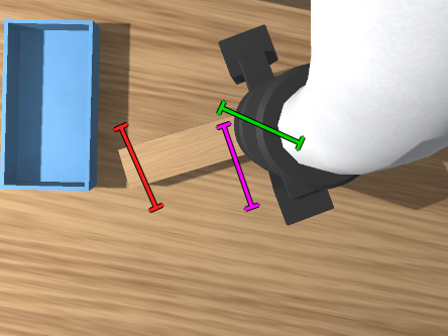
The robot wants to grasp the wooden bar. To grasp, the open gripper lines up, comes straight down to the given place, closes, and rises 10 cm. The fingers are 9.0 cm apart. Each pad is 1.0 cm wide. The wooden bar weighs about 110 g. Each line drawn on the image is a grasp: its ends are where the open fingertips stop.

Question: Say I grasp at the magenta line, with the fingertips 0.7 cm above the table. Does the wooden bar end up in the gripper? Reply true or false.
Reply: false
